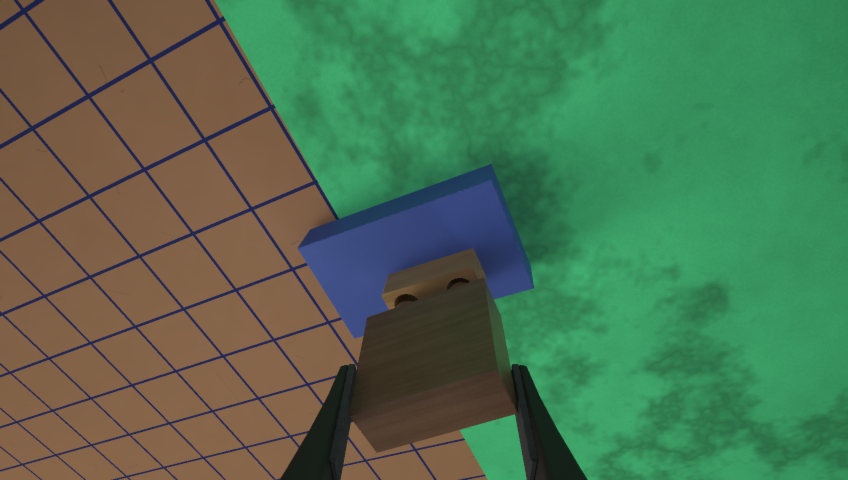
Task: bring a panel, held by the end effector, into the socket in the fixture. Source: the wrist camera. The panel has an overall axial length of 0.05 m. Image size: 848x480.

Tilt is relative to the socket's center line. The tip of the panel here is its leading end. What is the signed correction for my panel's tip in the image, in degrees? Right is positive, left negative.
5.2°

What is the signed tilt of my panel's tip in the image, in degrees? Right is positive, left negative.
-5.2°

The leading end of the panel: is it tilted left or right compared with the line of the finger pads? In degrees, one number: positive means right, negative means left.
+0.3

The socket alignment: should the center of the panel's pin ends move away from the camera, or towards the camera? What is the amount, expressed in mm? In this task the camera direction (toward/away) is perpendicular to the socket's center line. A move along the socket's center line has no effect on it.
0.4 mm towards

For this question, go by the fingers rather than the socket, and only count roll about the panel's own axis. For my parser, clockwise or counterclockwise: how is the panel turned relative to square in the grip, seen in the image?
counterclockwise

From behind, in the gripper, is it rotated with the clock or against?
against

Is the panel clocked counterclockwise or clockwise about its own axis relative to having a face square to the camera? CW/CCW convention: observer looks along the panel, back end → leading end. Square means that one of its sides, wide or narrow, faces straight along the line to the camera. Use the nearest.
Counterclockwise

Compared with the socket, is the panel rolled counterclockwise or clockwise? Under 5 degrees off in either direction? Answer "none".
none

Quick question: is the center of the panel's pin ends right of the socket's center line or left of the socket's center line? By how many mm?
0.4 mm right

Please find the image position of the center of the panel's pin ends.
(434, 300)

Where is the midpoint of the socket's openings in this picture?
(433, 297)

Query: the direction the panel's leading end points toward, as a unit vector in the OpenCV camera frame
[0.01, -0.50, 0.87]

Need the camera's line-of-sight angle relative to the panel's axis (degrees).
36.7

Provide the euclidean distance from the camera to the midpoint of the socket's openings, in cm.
17.0 cm

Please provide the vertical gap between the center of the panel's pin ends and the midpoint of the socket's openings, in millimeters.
1.3

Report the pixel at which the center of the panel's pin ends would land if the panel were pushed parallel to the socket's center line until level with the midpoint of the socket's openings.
(434, 298)
